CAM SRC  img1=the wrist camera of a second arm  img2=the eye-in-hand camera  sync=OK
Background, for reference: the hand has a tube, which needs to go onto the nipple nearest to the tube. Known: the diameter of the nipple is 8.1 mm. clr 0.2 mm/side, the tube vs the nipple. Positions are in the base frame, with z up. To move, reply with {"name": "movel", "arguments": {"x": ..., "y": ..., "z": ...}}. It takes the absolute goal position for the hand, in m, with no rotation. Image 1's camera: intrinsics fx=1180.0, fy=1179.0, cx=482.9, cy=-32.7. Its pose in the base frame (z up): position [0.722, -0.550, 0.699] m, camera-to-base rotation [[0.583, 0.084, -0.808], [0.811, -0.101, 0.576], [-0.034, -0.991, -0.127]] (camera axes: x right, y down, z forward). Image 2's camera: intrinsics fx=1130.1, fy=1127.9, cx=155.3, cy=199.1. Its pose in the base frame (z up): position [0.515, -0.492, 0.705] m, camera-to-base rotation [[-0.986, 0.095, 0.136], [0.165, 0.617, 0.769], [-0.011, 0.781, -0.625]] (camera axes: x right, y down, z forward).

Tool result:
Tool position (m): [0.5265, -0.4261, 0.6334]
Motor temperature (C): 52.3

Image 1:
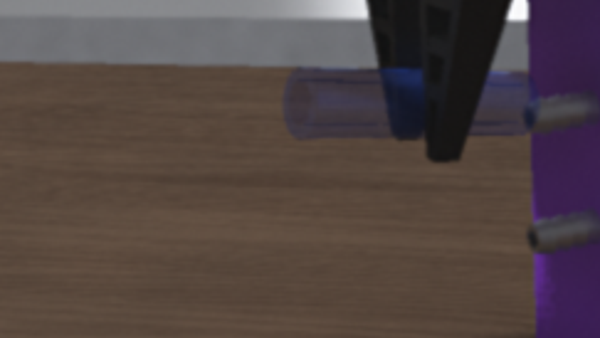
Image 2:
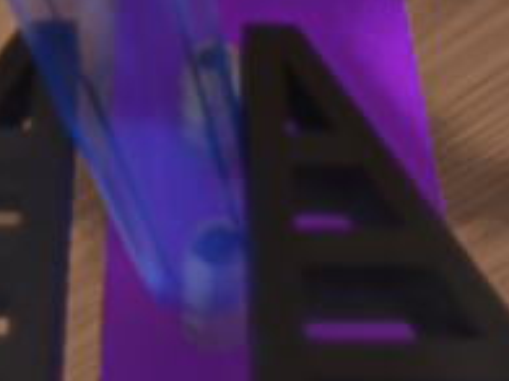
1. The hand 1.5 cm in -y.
{"name": "movel", "arguments": {"x": 0.5265, "y": -0.4411, "z": 0.6334}}
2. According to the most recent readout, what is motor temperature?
52.3 C
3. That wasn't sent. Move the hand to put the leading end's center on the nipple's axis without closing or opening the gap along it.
{"name": "movel", "arguments": {"x": 0.5249, "y": -0.4259, "z": 0.6294}}
